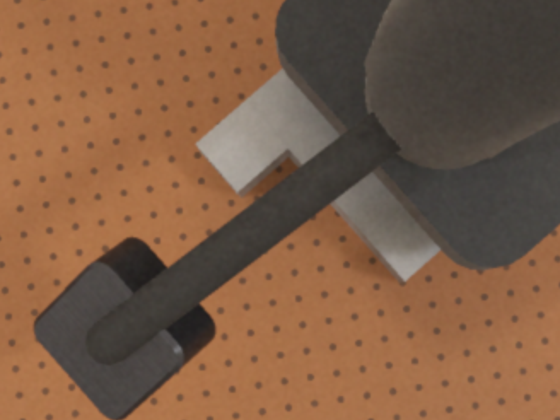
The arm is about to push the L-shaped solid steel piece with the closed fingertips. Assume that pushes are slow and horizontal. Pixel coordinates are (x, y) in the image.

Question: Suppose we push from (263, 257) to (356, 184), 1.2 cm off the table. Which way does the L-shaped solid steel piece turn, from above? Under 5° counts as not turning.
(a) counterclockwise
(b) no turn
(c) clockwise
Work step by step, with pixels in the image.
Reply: In the image, it goes mostly right.
The center of mass is at (325, 168).
The push's line passes below the center of mass.
Pushing right, below the center of mass, turns it counterclockwise.
Answer: a
